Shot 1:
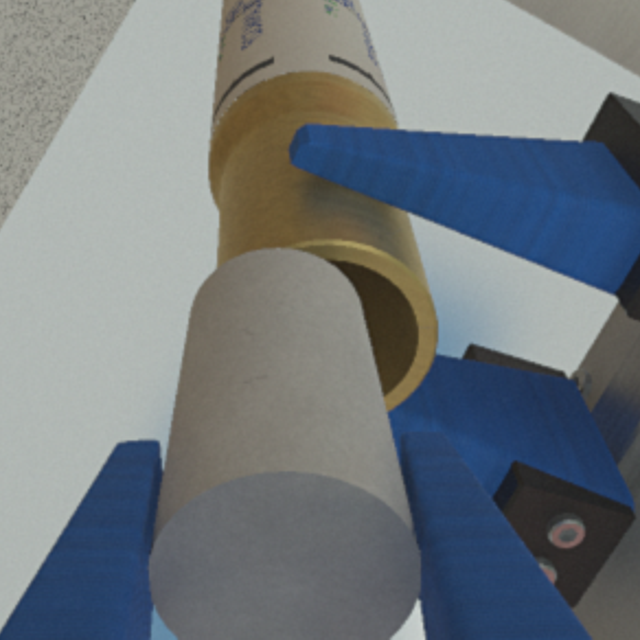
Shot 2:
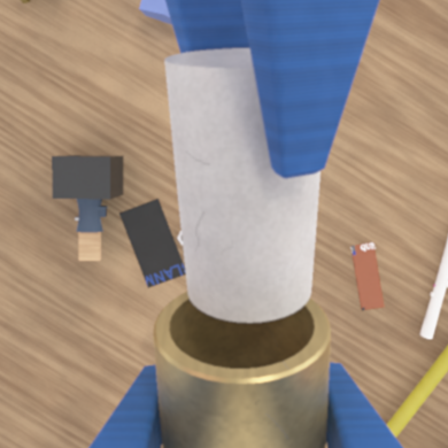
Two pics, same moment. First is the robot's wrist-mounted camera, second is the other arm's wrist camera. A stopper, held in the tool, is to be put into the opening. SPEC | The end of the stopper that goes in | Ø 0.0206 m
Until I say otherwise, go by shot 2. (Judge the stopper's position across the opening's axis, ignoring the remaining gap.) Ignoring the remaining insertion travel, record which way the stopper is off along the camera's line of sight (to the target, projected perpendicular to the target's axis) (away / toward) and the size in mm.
Away, 6.5 mm
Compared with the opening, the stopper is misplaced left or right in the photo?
Right
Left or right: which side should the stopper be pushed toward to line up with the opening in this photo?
left
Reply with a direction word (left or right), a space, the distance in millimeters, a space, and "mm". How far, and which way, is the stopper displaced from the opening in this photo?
right 1.2 mm
